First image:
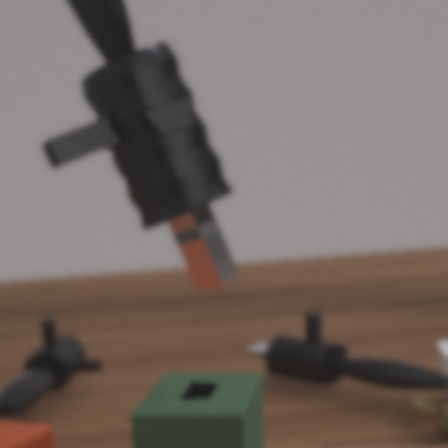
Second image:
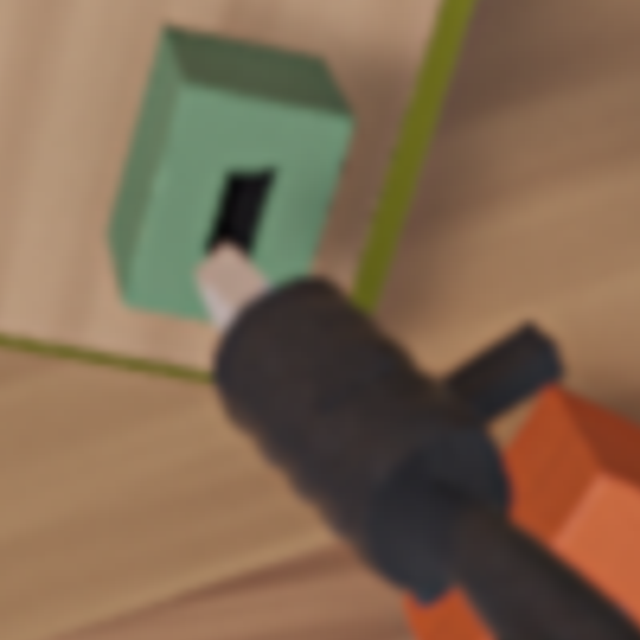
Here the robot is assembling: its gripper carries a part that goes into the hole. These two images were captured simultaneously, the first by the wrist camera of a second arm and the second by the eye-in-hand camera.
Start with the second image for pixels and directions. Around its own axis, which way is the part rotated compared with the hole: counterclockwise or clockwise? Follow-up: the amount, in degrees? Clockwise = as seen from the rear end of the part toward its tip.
Counterclockwise, 37 degrees
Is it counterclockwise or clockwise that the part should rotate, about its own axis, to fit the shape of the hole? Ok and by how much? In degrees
Clockwise, 37 degrees
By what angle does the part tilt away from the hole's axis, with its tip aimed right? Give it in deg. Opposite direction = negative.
-17
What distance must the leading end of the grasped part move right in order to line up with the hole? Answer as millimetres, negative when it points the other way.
3.3
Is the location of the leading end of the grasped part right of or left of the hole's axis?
Left
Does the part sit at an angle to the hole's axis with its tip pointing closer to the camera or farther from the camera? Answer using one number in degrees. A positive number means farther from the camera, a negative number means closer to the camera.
-12
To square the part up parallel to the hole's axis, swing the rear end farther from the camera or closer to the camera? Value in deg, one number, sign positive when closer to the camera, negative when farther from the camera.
12
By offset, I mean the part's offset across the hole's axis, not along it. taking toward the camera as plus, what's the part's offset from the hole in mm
+1.5 mm
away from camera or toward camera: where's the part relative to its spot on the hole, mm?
toward camera, 1.5 mm
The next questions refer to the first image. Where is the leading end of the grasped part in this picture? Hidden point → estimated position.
(220, 284)
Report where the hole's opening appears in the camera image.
(200, 390)
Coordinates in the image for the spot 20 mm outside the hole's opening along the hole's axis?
(192, 249)
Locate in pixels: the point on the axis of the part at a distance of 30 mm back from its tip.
(129, 74)
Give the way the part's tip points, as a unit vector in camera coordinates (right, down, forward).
[0.39, 0.90, 0.21]
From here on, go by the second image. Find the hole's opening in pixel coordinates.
(238, 216)
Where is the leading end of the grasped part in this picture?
(221, 291)
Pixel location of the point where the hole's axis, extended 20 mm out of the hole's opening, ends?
(276, 321)
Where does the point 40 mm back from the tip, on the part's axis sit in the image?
(509, 580)
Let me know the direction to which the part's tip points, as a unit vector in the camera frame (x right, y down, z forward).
[-0.46, -0.42, 0.78]
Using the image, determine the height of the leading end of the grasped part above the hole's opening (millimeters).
15.1 mm
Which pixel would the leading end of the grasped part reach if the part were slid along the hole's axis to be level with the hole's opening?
(196, 213)
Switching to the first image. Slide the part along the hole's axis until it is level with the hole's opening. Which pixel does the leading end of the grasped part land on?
(225, 389)
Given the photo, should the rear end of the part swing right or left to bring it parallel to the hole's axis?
Right
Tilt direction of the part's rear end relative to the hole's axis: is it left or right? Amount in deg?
Left, 21 degrees
